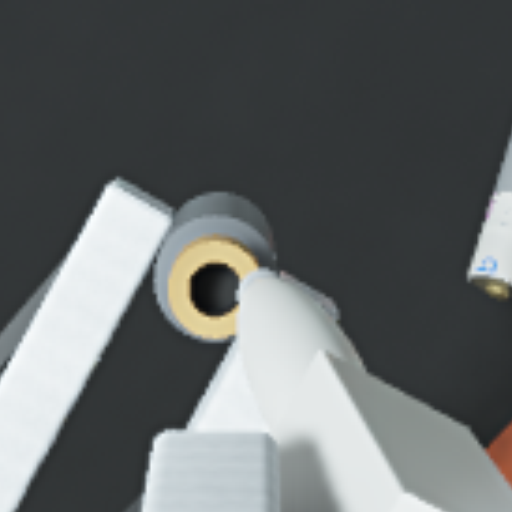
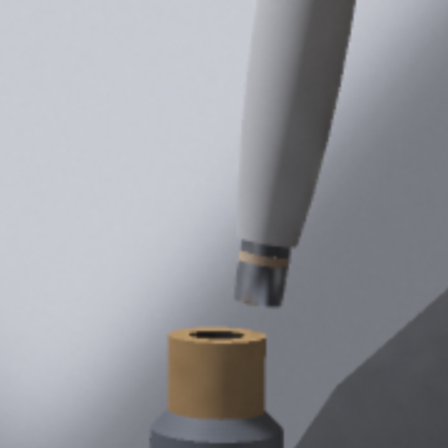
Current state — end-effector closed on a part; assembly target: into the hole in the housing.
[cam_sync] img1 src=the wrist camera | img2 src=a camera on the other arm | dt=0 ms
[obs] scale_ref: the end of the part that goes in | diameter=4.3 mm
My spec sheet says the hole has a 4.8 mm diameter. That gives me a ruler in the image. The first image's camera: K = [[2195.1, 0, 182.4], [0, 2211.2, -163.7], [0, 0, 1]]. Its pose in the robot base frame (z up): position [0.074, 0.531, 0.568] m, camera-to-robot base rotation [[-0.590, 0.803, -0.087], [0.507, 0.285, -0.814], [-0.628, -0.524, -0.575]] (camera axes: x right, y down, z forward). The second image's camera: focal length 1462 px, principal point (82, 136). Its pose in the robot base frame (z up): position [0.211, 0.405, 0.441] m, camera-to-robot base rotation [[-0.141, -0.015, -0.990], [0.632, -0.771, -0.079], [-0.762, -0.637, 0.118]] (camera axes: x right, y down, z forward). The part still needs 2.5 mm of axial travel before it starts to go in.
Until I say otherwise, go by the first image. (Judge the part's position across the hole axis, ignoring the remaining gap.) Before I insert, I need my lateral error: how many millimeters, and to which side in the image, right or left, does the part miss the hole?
4 mm, right
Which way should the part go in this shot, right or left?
It should go left.
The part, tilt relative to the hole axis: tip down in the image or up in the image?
up
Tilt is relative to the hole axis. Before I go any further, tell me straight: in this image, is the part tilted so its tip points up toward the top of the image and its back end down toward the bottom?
Yes
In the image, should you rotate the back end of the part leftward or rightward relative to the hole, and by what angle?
Leftward, 6°
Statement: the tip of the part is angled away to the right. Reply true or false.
false
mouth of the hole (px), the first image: (215, 289)
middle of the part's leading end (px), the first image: (262, 293)
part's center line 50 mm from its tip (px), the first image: (359, 480)
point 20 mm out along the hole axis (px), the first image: (212, 321)
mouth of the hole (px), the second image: (216, 334)
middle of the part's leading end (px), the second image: (257, 302)
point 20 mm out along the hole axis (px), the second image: (218, 98)
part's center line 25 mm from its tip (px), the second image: (304, 12)
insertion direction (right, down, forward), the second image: [0.00, 1.00, 0.02]
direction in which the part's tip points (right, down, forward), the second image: [-0.15, 0.99, 0.06]
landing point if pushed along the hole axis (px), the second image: (256, 331)
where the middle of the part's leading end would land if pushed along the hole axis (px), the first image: (262, 290)
